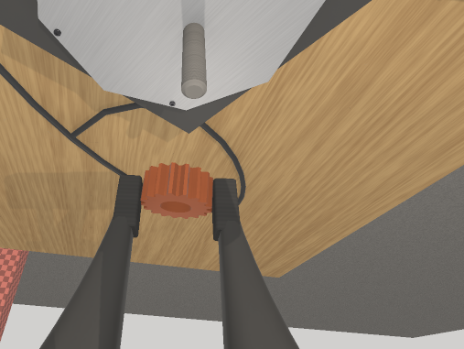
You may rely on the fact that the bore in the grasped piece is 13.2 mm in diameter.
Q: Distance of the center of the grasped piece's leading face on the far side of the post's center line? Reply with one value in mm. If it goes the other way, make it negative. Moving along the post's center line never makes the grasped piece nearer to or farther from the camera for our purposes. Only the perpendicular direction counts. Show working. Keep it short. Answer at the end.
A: Leading end at (178, 178), post at (194, 92)
Gap along the axis ≈ 44.0 mm
Pushed straight on, it lands at (180, 106)
Its miss has a component of 14.4 px further from the camera
Scale that way ≈ 1.45 px/mm
Offset = 14.4 / 1.45 = 9.9 mm
=> 9.9
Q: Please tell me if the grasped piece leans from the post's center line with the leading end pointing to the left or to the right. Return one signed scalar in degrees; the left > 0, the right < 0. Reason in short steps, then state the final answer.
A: Leading end at (178, 178)
10 mm back along its center line: (176, 200)
If it were straight, that would be at (178, 198)
The difference has a component of 1.7 px to the left
At about 2.4 px/mm, that's 1.7 / 2.4 = 0.7 mm
Its rear end leans asin(0.7 / 10) = 4° that way, so its leading end points to the right
=> -4
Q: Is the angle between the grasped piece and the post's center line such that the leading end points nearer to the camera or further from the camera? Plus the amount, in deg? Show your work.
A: Leading end at (178, 178)
10 mm back along its center line: (176, 200)
If it were straight, that would be at (178, 198)
The difference has a component of 1.7 px further from the camera
At about 1.17 px/mm, that's 1.7 / 1.17 = 1.5 mm
Its rear end leans asin(1.5 / 10) = 9° that way, so its leading end points nearer to the camera
=> Nearer, 9°
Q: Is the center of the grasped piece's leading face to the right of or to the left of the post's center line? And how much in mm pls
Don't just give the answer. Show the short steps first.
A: Leading end at (178, 178), post at (194, 92)
Gap along the axis ≈ 44.0 mm
Pushed straight on, it lands at (180, 106)
Its miss has a component of 13.0 px to the left
Scale that way ≈ 1.98 px/mm
Offset = 13.0 / 1.98 = 6.6 mm
=> Left, 6.6 mm
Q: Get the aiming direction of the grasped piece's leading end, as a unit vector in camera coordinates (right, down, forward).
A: [0.10, -0.86, 0.49]
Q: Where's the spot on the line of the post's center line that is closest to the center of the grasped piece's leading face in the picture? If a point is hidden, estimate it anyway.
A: (194, 165)
